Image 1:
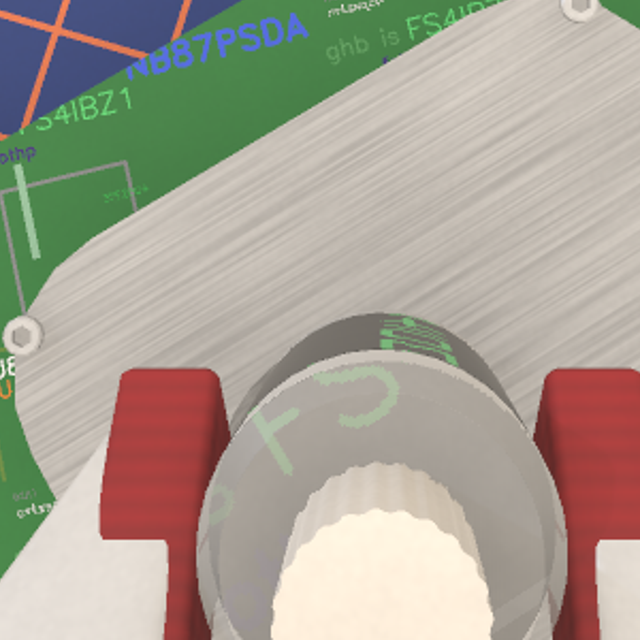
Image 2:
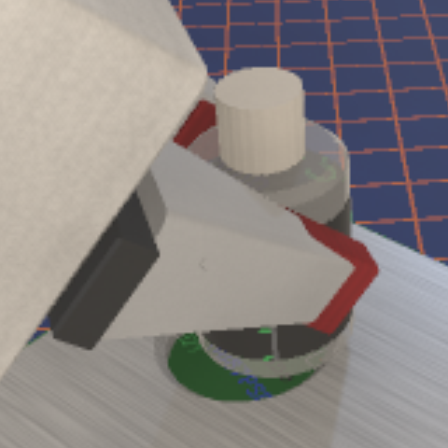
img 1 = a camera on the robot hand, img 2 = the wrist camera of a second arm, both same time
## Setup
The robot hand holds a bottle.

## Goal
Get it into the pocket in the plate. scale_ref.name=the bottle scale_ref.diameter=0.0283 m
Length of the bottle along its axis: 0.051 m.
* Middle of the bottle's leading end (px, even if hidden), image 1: (382, 439)
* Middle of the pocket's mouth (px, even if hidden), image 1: (367, 488)
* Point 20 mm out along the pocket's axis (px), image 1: (364, 549)
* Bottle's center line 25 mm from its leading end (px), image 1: (382, 505)
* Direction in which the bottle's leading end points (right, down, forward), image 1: [0.00, 0.12, 0.99]
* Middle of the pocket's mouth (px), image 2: (245, 336)
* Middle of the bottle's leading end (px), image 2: (276, 331)
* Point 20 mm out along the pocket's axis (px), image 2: (237, 248)
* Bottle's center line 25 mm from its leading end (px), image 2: (268, 219)
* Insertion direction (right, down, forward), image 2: [0.02, 0.85, 0.53]
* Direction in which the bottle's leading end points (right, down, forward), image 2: [0.02, 0.85, 0.53]
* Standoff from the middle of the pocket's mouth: 0.001 m
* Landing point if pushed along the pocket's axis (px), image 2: (276, 334)
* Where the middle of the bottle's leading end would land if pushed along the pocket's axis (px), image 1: (382, 437)

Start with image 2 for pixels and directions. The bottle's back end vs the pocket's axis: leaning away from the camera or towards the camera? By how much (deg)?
0 deg

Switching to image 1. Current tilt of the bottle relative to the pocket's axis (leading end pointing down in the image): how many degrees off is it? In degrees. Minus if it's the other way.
0
